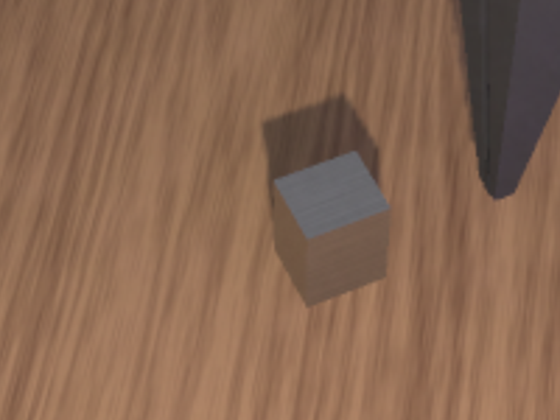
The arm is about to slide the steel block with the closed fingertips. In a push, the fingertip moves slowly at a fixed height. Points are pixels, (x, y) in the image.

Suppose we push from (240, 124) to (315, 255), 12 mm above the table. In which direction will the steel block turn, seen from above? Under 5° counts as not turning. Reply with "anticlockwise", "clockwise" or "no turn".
anticlockwise

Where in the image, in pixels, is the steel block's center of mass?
(331, 230)

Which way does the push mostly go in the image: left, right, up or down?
down
